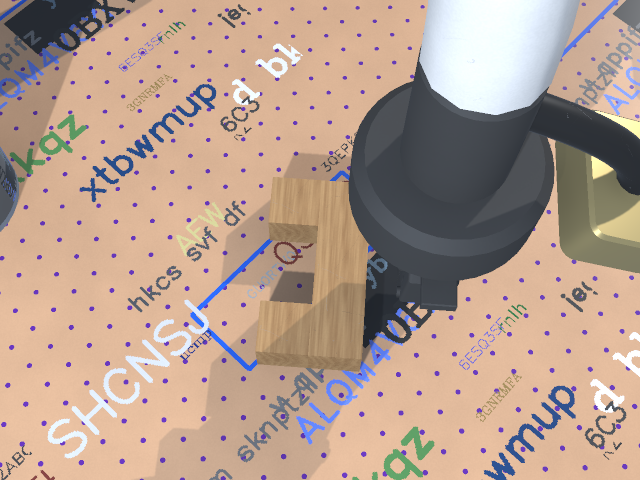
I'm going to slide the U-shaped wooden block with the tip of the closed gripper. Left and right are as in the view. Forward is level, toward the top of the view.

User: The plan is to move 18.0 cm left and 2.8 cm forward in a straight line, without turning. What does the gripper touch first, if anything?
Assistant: The U-shaped wooden block
